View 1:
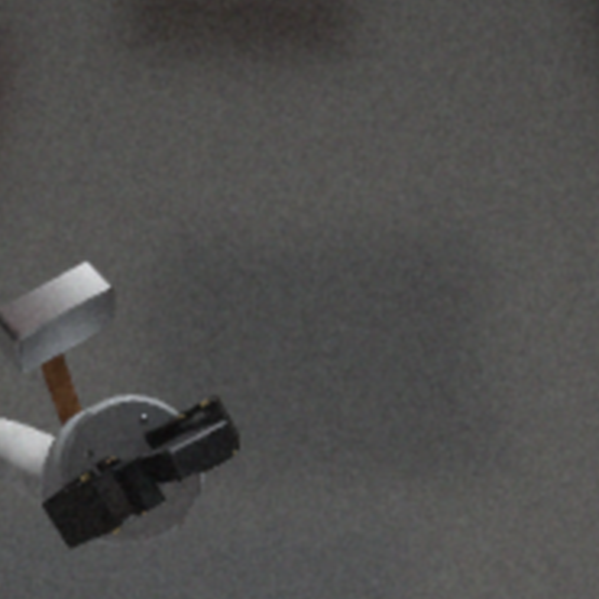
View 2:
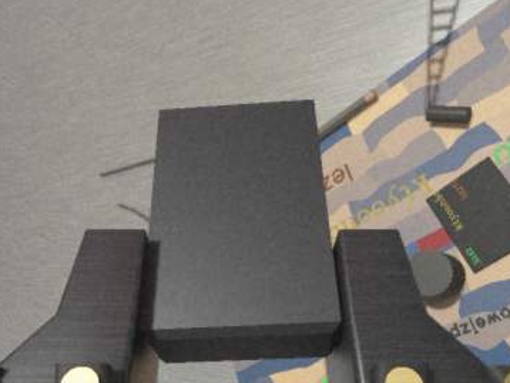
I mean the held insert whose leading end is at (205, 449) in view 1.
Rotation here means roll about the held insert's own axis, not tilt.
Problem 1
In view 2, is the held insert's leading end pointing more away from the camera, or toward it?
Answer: away

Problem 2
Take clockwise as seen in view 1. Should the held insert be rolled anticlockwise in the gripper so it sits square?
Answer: yes
